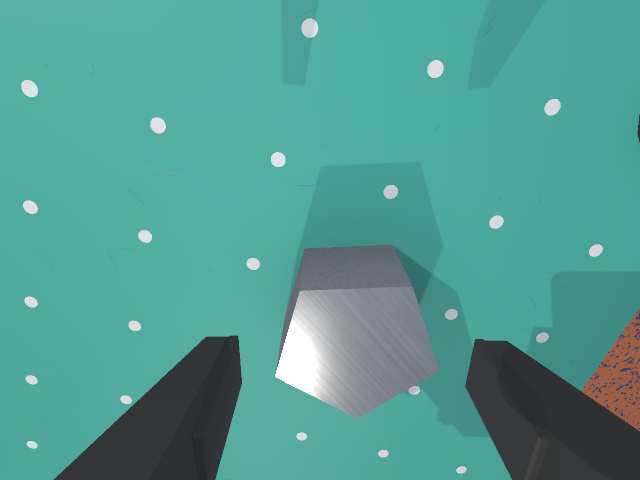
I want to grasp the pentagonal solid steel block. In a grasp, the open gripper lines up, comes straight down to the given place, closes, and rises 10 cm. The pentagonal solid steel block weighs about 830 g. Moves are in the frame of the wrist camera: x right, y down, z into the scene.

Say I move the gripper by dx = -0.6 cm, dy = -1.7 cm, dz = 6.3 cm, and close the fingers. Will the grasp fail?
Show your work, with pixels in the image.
Open fingertips: (259, 272) and (395, 274)
Their height above the table: 1.2 cm
Way in: a finger hits the pentagonal solid steel block at (409, 324).
Answer: Yes

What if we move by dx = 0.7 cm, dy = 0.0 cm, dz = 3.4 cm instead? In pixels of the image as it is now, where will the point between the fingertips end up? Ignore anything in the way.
(366, 328)

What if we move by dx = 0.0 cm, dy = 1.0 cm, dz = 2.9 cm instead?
(346, 360)
